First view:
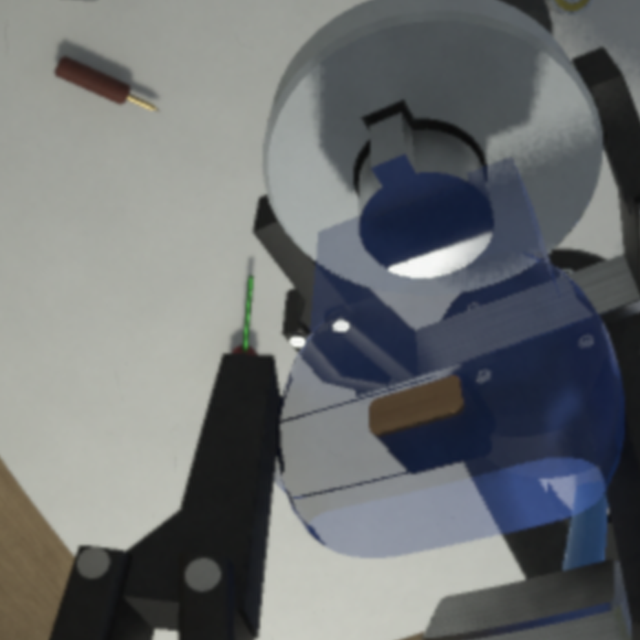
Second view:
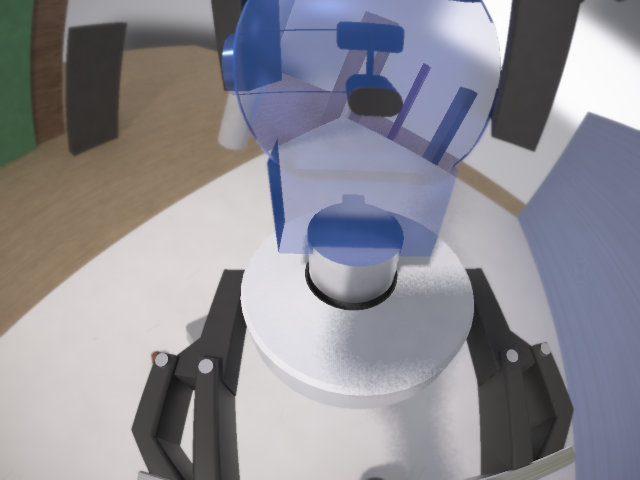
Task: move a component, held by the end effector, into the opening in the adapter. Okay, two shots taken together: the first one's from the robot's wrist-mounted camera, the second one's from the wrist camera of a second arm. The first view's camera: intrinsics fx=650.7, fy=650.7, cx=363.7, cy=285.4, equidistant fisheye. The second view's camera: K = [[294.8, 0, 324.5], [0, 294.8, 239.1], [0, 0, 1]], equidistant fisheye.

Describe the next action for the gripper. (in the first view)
It's lined up and straight, so slide it straight in.
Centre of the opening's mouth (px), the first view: (420, 177)
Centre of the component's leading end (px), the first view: (421, 180)
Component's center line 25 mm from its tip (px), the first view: (429, 250)
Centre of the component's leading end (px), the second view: (351, 269)
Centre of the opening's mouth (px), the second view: (351, 271)
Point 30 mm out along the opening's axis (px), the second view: (358, 199)
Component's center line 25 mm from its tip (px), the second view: (357, 211)
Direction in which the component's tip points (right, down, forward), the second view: [-0.01, 0.74, 0.68]
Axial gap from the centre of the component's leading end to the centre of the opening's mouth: 1 mm
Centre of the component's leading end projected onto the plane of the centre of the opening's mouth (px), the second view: (351, 272)
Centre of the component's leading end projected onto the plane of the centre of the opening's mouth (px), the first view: (421, 177)
